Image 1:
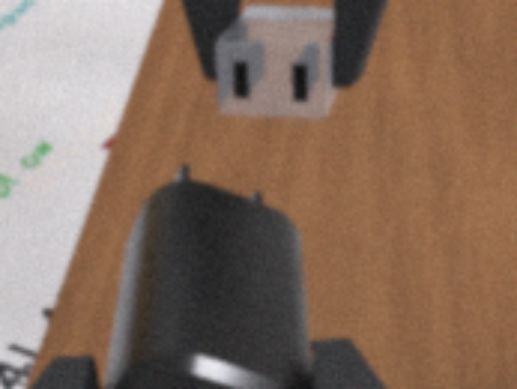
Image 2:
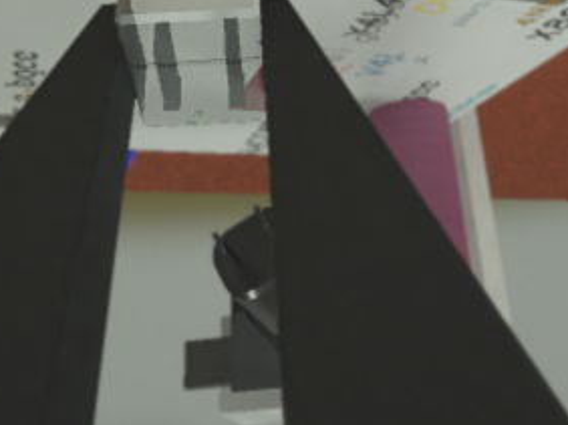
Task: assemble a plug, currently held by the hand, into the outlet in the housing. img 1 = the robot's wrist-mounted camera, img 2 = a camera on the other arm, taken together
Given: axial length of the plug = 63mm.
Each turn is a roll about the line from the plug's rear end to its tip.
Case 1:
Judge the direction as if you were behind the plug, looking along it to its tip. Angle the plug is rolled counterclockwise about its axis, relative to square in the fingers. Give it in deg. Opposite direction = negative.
-26.9
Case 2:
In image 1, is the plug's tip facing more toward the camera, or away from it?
away
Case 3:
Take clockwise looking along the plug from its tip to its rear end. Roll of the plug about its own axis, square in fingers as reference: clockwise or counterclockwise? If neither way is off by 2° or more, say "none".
counterclockwise
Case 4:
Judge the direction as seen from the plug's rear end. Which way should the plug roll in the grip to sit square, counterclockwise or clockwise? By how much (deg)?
counterclockwise, 26.9°
